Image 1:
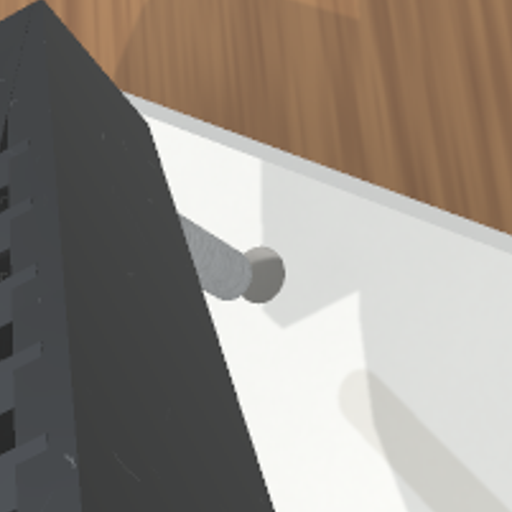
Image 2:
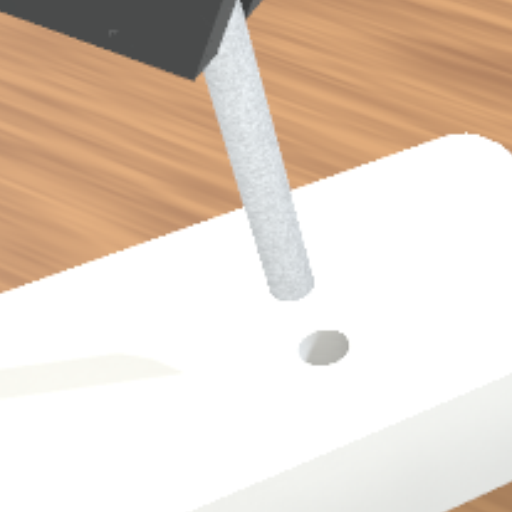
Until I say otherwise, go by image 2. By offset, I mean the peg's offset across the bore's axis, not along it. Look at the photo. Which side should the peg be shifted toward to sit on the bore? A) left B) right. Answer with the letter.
B
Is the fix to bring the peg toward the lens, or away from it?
Toward the lens, 1.0 mm.
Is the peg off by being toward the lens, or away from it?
Away from the lens, 1.0 mm.
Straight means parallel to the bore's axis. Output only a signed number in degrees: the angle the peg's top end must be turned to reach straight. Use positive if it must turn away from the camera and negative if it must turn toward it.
2
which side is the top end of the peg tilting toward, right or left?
left
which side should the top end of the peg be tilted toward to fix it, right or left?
right
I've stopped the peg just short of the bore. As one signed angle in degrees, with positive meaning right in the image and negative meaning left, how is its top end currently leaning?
-2°
